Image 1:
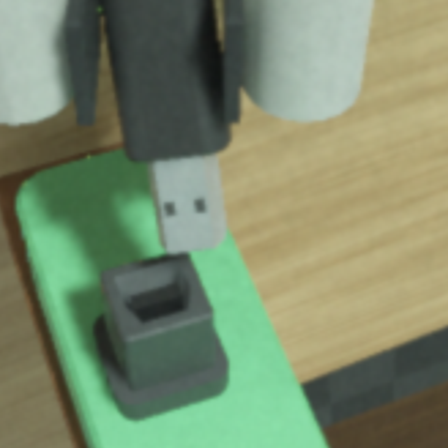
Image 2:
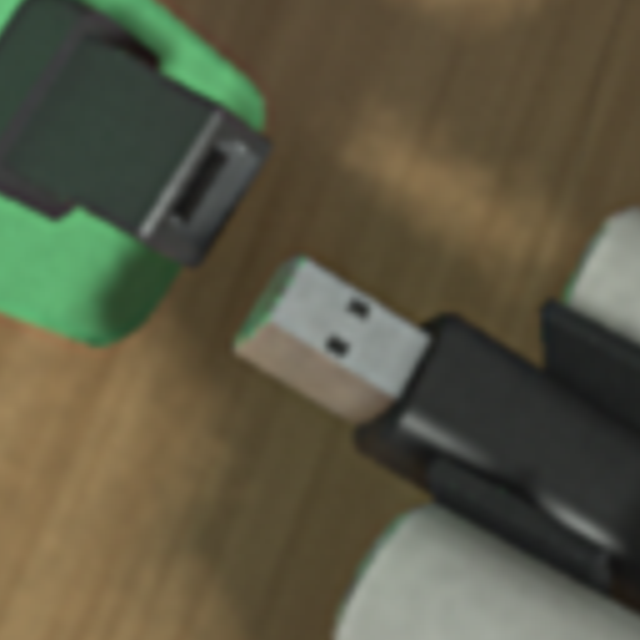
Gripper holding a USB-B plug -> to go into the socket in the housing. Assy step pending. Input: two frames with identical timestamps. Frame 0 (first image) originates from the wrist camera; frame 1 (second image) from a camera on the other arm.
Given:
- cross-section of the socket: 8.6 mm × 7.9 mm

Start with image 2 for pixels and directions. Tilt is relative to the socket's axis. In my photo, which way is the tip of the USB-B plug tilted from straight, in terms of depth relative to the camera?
Toward the camera
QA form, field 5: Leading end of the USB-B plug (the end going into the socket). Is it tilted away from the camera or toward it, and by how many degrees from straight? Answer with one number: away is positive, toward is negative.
-32°
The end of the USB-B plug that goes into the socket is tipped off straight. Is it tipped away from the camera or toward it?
toward
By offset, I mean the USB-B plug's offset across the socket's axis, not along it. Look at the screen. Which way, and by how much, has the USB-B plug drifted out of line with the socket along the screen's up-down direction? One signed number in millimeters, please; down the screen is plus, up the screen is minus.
+5.0 mm
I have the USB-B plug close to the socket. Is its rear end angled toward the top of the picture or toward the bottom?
Bottom
